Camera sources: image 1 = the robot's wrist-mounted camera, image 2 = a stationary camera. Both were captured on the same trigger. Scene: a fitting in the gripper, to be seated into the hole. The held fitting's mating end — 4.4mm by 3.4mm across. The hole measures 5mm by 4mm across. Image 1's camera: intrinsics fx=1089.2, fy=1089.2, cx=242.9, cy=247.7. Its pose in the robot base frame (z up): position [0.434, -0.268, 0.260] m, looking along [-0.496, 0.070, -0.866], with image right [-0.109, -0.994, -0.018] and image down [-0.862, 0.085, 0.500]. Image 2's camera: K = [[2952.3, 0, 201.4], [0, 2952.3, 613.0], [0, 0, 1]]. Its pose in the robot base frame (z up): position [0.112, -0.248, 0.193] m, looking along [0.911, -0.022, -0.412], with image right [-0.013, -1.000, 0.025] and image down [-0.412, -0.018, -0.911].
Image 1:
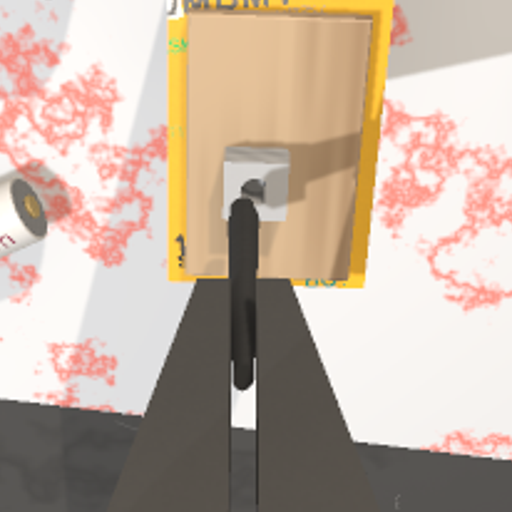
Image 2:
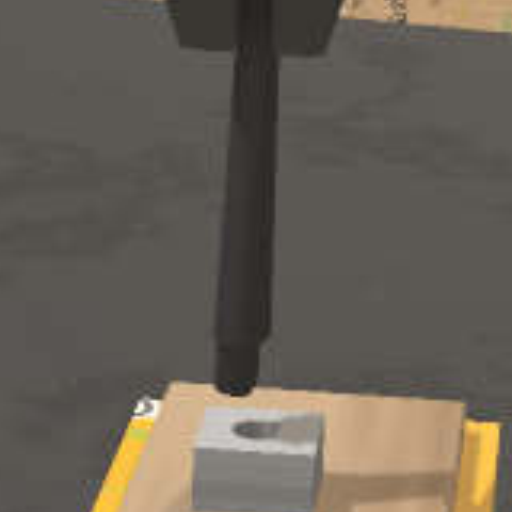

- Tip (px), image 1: [243, 209]
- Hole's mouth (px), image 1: [255, 192]
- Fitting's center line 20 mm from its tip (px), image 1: [243, 270]
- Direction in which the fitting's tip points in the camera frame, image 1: [0.00, -0.47, 0.88]
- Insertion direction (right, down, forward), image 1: [0.02, -0.50, 0.87]
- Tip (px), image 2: [239, 389]
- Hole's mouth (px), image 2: [260, 430]
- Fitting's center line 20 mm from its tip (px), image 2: [251, 163]
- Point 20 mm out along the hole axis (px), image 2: [268, 209]
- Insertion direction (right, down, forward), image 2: [-0.03, 0.91, 0.41]
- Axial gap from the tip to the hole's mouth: 4.0 mm
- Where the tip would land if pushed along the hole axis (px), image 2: [237, 432]
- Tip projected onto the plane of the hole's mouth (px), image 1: [243, 197]
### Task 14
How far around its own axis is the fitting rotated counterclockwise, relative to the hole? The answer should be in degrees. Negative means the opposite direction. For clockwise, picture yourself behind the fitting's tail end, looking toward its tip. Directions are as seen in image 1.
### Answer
-6.5
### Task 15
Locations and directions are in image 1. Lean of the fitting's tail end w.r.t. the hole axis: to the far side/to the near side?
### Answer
Near side
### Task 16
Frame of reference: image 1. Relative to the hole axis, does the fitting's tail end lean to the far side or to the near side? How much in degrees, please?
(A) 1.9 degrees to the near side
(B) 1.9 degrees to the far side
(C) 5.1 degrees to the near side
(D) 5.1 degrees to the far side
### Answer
A
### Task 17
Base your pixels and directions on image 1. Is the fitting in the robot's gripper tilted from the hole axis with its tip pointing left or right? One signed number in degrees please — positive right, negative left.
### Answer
-1.0
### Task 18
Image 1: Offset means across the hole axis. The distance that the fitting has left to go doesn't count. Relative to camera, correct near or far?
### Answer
Near
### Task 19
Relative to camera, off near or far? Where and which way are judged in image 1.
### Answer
Far
